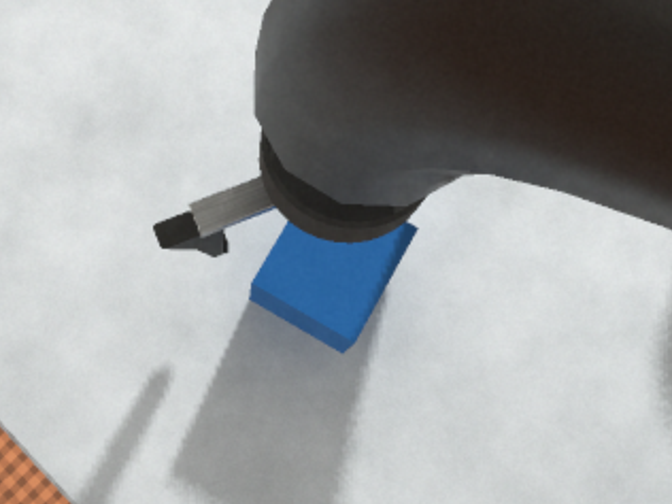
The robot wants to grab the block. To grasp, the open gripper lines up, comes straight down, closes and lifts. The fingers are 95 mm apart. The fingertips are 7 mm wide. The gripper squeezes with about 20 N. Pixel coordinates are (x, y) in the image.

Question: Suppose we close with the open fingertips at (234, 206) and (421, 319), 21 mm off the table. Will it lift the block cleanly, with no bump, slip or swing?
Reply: Yes.
